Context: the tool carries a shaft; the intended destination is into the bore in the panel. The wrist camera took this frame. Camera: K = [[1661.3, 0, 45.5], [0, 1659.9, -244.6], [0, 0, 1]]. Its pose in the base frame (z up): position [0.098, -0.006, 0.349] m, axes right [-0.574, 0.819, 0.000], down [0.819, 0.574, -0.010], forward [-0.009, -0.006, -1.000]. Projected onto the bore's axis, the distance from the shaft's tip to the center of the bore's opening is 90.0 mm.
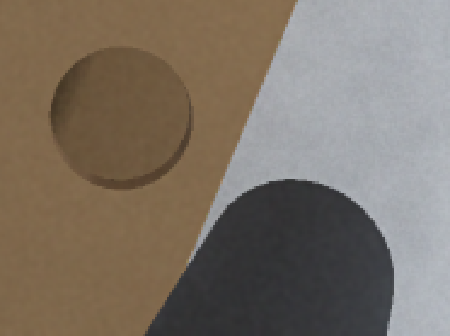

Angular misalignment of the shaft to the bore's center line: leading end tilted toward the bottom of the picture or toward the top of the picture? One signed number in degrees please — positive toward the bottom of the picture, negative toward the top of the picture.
0.4
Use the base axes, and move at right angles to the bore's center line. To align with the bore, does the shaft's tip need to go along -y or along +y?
-y
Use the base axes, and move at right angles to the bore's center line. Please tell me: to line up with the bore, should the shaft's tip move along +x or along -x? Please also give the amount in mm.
9.5 mm +x
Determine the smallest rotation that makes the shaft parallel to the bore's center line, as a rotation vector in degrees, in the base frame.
[-13, -8, 0]
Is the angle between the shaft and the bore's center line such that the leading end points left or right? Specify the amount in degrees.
15.0 degrees right
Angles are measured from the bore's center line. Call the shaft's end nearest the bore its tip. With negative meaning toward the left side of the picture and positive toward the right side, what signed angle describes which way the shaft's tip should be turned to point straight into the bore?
-15.0°
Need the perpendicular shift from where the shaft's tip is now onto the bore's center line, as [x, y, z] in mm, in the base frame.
[9.5, -16.1, 0.0]
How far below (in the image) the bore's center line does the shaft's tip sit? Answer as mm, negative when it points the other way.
1.4
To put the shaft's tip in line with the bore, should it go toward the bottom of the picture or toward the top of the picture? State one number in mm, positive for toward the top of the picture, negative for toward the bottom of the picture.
1.4
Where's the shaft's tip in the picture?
(297, 274)
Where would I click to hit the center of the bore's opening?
(121, 118)
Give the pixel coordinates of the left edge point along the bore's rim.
(49, 118)
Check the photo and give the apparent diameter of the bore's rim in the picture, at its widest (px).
143
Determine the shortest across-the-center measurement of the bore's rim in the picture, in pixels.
142
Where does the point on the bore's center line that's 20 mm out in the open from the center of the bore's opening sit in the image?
(126, 142)
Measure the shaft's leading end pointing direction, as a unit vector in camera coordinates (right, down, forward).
[0.26, 0.02, 0.97]
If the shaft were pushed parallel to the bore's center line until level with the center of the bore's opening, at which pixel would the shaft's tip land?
(223, 126)
